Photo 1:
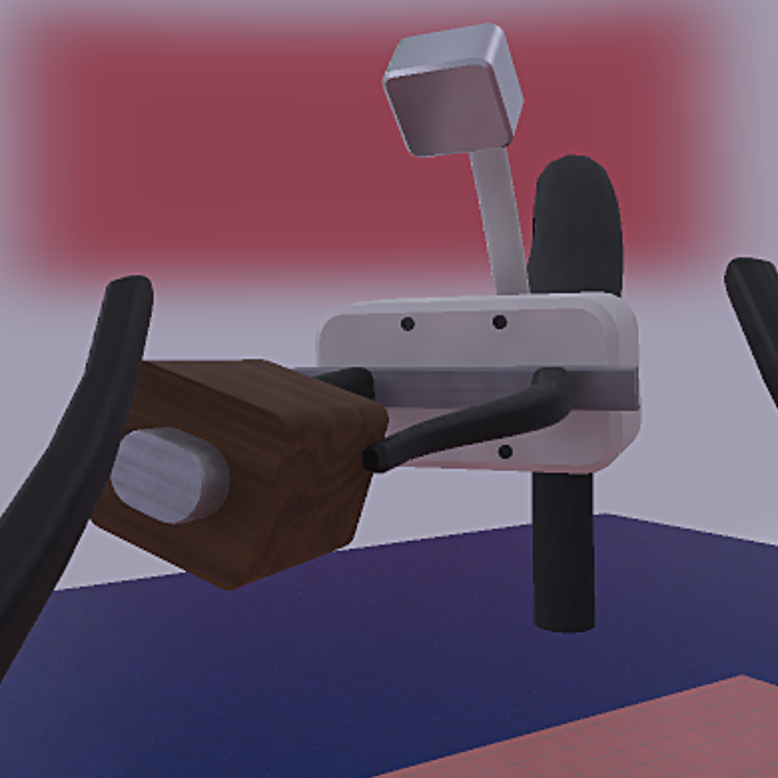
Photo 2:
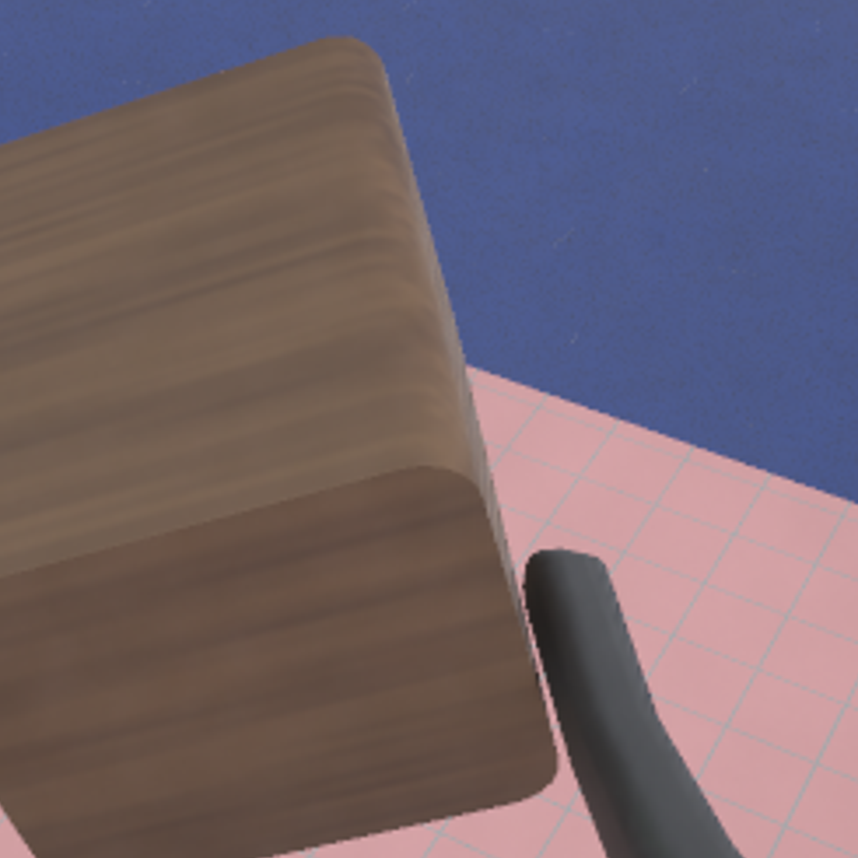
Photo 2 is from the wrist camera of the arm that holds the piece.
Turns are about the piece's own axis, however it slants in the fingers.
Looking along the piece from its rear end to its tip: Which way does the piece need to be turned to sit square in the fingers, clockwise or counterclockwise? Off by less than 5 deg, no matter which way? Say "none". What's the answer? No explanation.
Clockwise
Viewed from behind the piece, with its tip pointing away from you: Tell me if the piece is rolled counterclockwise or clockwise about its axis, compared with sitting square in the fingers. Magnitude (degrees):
19 deg counterclockwise
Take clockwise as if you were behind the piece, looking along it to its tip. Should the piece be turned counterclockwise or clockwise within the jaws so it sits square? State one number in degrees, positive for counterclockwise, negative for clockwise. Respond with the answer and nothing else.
-19
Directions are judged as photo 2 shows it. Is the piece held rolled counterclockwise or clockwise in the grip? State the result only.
Counterclockwise
